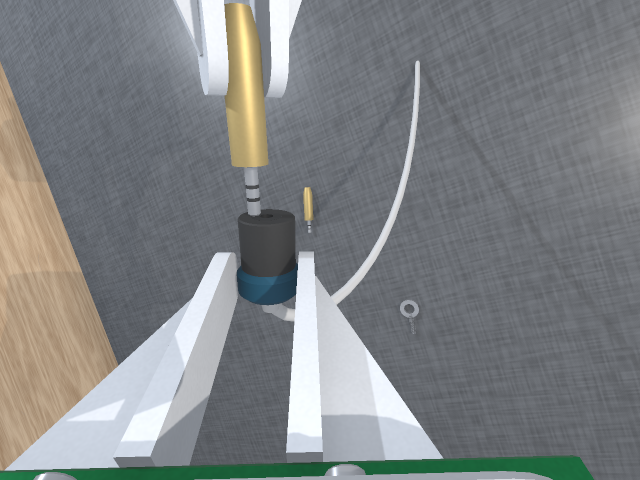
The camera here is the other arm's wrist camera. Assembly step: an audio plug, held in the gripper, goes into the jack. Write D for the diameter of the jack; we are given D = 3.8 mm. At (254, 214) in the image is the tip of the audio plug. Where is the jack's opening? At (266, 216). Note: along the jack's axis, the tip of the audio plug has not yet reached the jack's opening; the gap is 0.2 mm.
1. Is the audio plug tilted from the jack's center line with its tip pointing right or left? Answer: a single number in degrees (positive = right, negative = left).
1
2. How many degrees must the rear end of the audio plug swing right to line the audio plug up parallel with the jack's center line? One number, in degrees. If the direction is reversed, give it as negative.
1
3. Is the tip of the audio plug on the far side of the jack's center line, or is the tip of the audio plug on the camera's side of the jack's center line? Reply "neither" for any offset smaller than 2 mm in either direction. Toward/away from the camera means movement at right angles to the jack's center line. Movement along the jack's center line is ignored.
neither
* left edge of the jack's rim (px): (259, 216)
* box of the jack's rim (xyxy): [259, 214, 273, 218]
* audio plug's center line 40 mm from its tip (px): (240, 51)
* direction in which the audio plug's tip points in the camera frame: [0.00, 0.92, 0.38]
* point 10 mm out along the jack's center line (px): (265, 180)
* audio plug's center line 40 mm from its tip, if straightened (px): (244, 51)
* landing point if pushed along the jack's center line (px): (254, 215)
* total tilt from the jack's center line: 2°
